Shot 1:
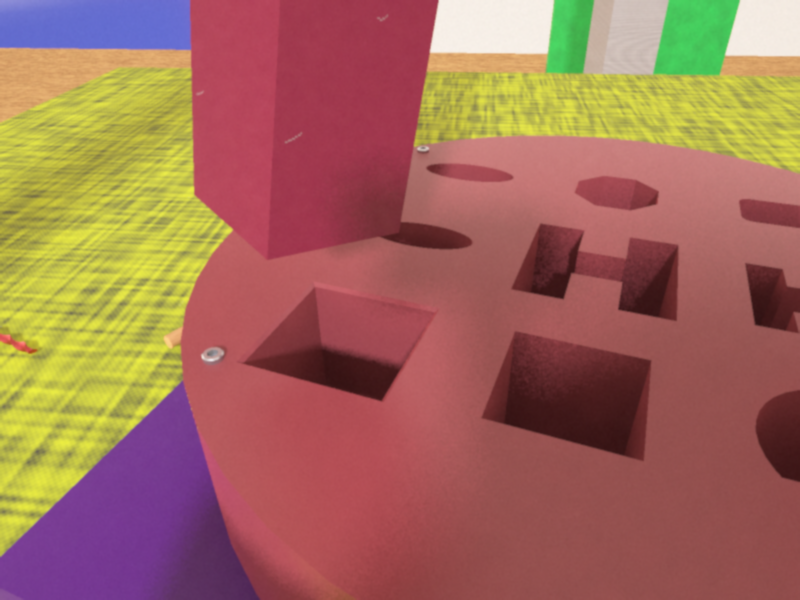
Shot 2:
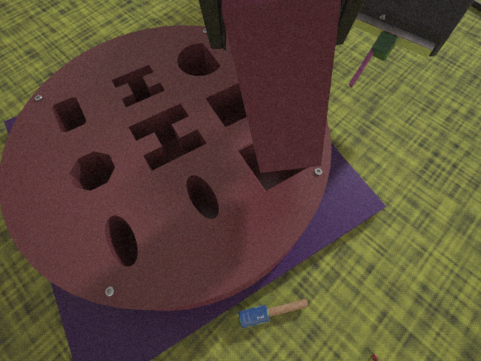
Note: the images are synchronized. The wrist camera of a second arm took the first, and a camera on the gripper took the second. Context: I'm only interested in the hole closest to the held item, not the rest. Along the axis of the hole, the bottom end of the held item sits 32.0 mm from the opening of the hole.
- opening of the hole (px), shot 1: (343, 333)
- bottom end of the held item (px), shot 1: (296, 213)
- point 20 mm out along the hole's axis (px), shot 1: (338, 267)
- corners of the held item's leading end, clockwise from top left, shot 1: (193, 194), (318, 179), (398, 232), (267, 260)
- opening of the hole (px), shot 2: (273, 157)
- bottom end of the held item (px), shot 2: (286, 144)
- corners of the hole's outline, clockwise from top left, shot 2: (238, 150), (280, 128), (310, 165), (265, 190)
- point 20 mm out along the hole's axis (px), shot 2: (276, 142)
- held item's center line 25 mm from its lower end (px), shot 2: (285, 117)
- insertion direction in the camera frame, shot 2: [0.01, 0.43, 0.90]
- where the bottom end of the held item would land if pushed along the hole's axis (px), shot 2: (280, 169)
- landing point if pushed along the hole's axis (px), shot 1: (310, 323)
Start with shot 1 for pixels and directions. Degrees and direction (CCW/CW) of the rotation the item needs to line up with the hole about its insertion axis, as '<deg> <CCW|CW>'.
29 CCW
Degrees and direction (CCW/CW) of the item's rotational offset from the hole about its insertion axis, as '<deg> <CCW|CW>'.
29 CW
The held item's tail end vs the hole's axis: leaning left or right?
right
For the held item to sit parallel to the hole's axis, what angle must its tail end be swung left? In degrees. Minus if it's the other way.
10
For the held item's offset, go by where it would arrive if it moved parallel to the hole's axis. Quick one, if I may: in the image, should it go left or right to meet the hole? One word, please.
right
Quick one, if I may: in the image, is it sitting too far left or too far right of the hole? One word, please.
left
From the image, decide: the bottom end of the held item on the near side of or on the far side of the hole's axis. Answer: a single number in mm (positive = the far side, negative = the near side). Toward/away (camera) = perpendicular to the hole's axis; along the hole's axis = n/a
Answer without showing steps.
6.1
